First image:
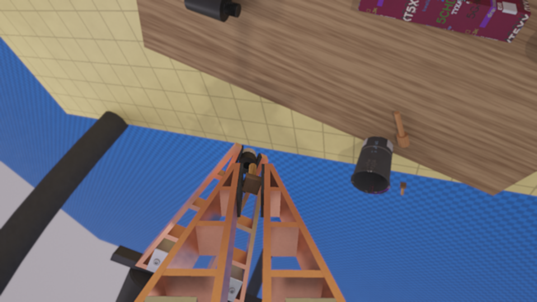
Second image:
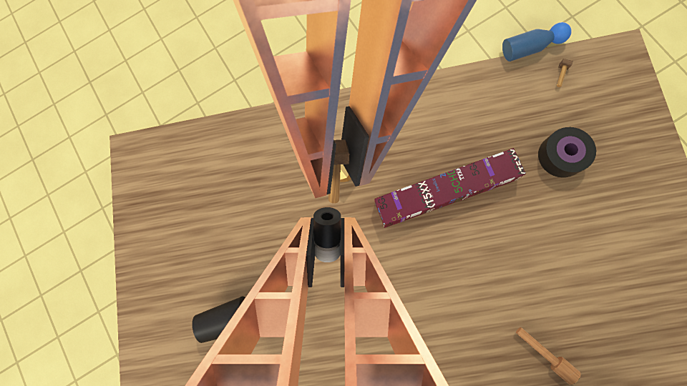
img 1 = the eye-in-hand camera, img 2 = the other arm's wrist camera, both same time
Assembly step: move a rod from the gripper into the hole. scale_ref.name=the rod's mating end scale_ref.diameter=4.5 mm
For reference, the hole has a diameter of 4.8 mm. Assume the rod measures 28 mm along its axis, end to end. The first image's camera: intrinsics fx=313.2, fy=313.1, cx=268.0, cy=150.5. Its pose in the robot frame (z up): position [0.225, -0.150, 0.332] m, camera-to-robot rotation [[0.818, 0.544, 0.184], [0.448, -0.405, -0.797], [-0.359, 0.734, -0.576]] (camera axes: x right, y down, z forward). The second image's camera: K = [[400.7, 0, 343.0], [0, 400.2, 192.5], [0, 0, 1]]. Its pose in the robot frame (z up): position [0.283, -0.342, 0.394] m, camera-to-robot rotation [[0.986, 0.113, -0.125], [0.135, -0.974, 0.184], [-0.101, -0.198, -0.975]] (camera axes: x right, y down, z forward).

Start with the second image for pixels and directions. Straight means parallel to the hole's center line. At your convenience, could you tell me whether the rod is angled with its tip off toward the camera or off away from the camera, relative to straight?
Away

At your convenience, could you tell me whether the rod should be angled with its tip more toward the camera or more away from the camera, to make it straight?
Toward

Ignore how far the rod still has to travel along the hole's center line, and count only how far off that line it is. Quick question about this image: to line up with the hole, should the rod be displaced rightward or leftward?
It should be displaced leftward.

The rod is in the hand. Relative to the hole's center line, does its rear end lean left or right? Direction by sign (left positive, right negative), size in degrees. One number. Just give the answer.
-1

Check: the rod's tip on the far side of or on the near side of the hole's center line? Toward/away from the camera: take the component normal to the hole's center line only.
far side

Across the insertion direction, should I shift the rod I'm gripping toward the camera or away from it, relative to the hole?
I should shift it toward the camera.
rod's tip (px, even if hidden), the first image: (252, 166)
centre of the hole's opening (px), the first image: (247, 165)
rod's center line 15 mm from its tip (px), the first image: (252, 176)
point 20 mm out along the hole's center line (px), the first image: (245, 176)
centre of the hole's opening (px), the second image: (327, 216)
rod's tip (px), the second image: (333, 200)
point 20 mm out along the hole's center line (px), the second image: (326, 177)
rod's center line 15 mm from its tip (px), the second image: (334, 172)
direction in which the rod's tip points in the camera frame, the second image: [-0.04, 0.75, 0.66]
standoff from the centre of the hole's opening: 6 mm
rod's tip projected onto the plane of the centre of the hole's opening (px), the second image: (333, 211)
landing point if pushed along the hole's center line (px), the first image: (253, 163)

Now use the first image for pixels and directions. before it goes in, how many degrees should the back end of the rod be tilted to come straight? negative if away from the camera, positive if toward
+4°
